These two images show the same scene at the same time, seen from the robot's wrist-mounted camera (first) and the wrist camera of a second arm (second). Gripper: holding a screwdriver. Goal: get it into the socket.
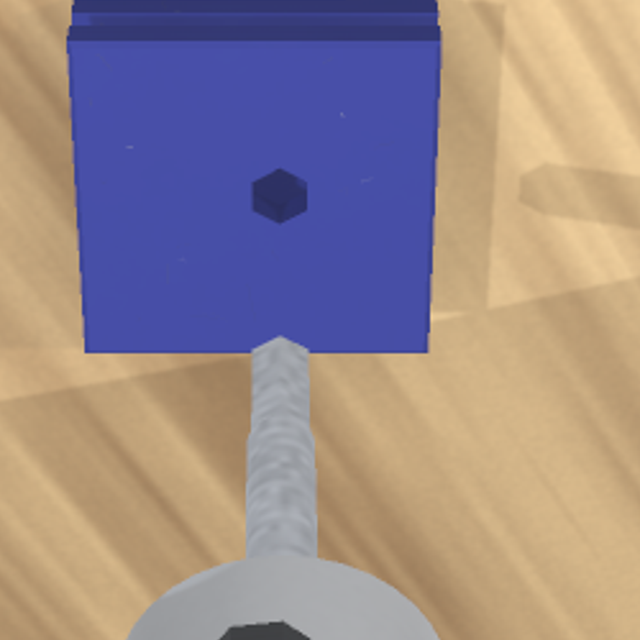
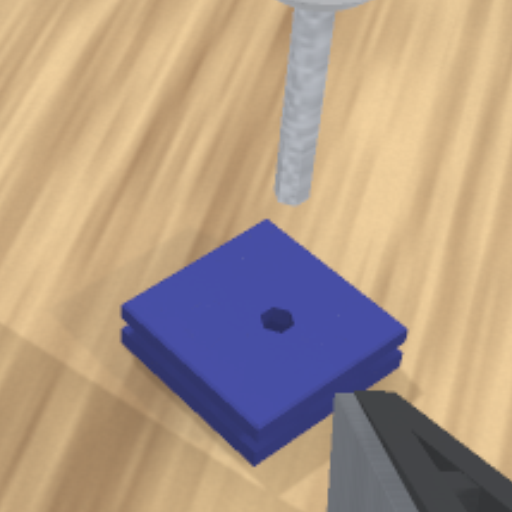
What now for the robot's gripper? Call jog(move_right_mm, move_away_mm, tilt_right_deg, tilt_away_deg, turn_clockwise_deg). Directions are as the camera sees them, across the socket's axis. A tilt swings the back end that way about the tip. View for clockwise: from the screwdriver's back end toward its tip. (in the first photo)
jog(0.0, -0.2, 0, 0, 0)
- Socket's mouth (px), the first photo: x=279, y=196
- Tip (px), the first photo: x=280, y=361
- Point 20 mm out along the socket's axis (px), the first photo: x=280, y=337
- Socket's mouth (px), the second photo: x=277, y=319
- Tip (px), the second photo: x=291, y=195
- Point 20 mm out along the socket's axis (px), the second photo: x=290, y=211
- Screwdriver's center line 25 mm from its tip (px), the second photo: x=312, y=26
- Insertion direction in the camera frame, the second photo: [0.04, 0.68, 0.73]
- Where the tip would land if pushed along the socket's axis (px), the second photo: x=276, y=320
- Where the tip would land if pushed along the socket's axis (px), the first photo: x=280, y=198
